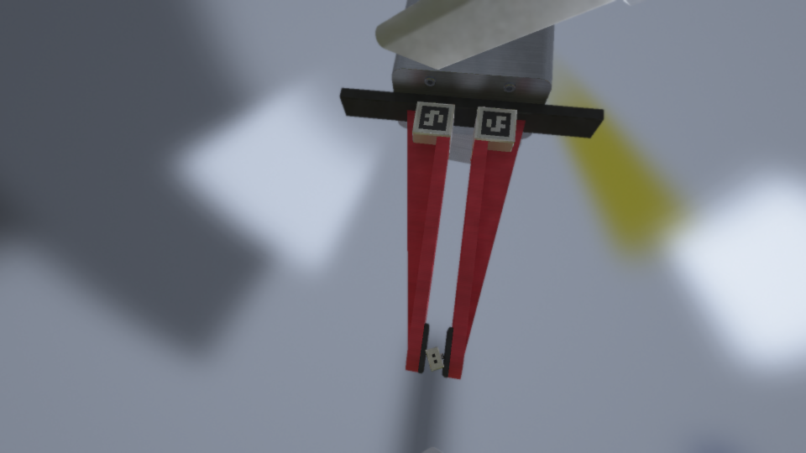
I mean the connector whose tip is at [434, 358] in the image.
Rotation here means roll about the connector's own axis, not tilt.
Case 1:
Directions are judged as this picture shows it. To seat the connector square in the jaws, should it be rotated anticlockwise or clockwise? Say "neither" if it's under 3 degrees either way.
clockwise
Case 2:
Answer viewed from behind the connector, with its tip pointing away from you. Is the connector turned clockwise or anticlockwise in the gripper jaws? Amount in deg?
26 degrees clockwise
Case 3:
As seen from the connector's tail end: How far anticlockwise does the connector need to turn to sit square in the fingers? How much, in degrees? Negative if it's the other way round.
+26
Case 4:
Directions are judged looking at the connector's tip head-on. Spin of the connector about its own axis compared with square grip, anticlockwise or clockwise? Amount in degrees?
26 degrees anticlockwise
